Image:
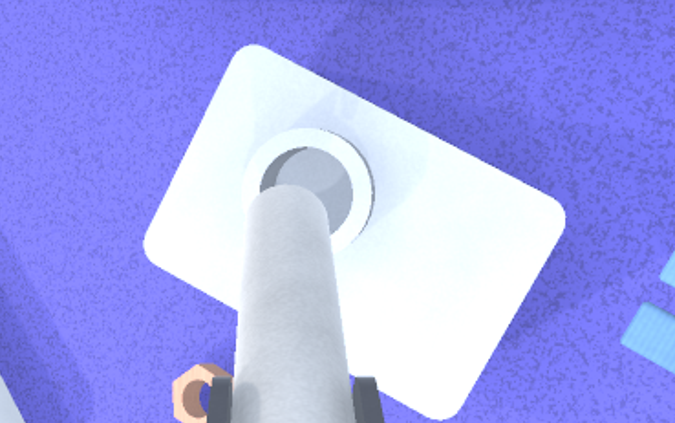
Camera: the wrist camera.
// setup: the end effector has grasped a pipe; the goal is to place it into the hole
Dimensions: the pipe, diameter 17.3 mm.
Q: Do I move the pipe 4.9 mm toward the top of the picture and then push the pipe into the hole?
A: No. Tilt the pipe's rear end 10° to the left and 18° toward the top of the picture, pivoting on its leading end. Then make that move, and slide it straight in.
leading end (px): (286, 223)
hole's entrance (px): (305, 194)
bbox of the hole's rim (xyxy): [259, 147, 352, 241]
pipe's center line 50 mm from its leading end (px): (290, 341)
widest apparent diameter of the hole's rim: 95 px
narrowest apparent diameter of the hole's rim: 93 px
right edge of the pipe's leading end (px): (328, 221)
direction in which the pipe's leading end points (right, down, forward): [0.00, -0.41, 0.91]
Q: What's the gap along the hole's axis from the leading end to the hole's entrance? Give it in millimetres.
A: Unclear when looking along the axis: probably 17 to 41 mm. A look from the side would settle it.
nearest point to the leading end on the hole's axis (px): (284, 200)
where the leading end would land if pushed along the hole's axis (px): (307, 215)
